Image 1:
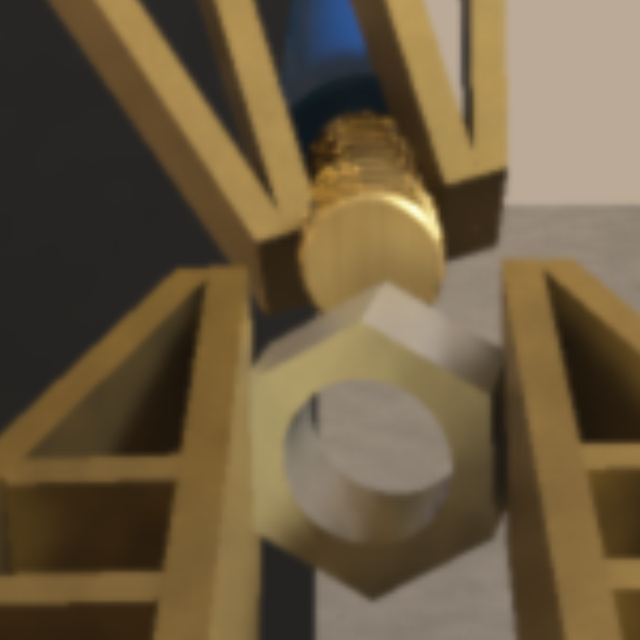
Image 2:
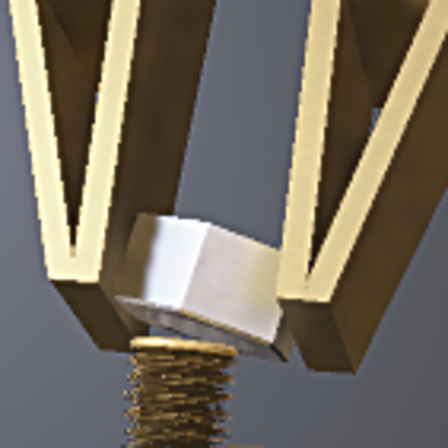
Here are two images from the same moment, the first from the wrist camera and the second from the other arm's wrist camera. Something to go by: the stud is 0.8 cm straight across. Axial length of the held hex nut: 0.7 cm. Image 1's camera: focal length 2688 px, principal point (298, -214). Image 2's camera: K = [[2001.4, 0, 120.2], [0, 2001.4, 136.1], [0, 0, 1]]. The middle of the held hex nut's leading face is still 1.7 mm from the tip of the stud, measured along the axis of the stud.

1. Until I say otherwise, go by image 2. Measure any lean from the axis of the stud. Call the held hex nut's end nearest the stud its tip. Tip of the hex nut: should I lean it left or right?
Right.

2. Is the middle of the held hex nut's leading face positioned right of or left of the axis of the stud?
right

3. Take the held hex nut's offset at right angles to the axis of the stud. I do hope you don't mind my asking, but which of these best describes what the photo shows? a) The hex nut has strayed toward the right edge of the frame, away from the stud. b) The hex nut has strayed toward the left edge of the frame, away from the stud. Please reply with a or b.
a

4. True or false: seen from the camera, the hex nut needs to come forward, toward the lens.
True

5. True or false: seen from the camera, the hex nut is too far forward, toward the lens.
False

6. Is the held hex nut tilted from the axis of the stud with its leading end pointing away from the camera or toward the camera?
toward

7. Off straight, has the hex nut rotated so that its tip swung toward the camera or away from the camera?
Toward the camera
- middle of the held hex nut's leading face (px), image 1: (391, 414)
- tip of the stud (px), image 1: (372, 265)
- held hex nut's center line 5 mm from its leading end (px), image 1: (373, 449)
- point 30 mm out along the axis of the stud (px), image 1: (382, 420)
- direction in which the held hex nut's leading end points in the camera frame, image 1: [0.22, -0.13, 0.97]
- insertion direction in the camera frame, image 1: [0.01, -0.04, 1.00]
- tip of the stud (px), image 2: (184, 343)
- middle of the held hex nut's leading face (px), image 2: (199, 331)
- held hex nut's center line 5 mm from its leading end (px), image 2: (220, 269)
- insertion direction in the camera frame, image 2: [-0.11, 0.98, -0.18]
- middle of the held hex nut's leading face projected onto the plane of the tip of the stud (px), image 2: (197, 353)
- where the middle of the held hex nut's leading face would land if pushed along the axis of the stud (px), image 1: (390, 405)
